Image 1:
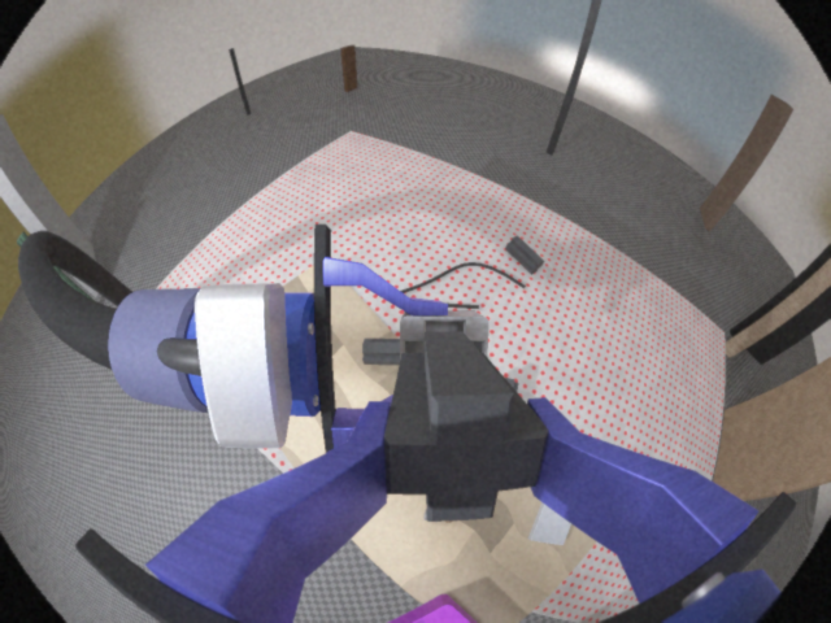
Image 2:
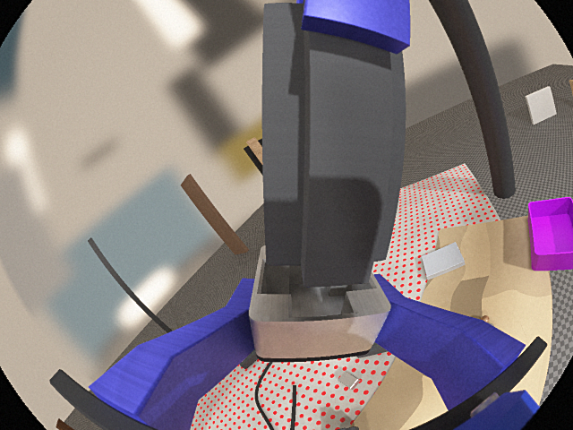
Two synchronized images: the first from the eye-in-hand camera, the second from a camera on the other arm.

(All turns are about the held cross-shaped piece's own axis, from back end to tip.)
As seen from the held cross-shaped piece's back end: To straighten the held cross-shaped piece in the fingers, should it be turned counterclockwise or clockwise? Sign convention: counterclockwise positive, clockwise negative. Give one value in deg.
0
